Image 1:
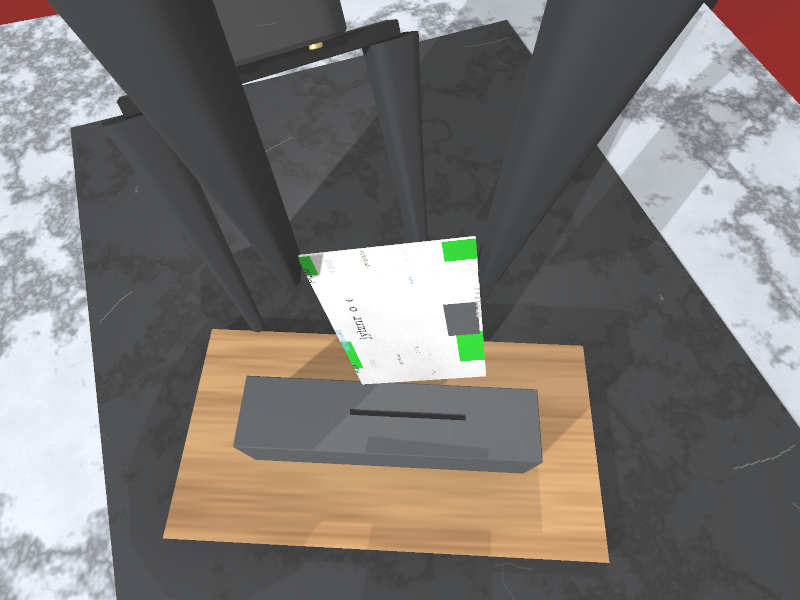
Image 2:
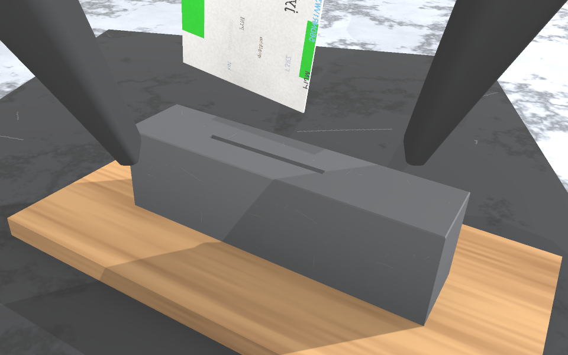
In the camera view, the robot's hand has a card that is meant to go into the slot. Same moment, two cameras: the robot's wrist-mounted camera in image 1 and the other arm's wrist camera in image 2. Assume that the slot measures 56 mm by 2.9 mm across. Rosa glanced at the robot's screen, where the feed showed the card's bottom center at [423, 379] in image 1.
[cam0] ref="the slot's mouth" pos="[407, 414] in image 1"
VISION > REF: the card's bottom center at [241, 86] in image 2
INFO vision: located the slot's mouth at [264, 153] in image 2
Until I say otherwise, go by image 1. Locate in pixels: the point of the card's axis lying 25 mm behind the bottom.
[414, 350]
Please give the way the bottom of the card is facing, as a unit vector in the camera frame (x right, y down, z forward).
[0.17, 0.59, 0.79]
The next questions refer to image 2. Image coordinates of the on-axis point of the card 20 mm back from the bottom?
[244, 40]
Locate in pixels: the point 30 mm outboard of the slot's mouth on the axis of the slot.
[266, 85]
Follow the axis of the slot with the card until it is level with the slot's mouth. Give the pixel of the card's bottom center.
[241, 157]
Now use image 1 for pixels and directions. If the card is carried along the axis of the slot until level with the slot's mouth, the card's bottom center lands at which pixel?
[420, 398]
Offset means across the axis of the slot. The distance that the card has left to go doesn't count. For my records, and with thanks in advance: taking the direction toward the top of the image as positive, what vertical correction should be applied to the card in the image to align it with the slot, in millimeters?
-8.0 mm
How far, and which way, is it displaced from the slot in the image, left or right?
6.3 mm right
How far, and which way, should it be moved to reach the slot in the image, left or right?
6.3 mm left
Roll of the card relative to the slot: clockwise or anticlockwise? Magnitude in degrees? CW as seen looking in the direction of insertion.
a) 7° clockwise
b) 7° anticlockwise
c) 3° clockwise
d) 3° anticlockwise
d
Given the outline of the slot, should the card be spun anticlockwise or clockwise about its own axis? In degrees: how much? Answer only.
3° clockwise
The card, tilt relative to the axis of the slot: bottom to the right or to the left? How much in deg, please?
10° right
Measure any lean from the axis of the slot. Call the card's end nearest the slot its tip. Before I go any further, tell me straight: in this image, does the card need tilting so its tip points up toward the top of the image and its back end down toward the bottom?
Yes
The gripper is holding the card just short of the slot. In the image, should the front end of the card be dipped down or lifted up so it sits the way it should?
up
